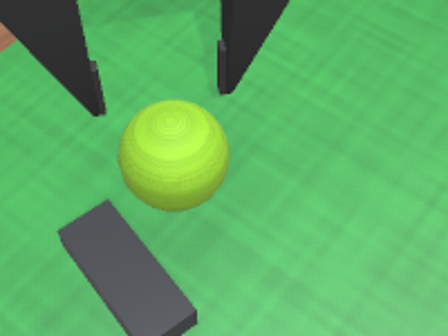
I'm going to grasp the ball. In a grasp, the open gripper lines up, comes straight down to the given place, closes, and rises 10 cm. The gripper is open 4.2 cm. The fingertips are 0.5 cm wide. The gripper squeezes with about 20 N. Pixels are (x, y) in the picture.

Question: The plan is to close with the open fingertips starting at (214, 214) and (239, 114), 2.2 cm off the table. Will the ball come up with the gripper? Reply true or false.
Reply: false
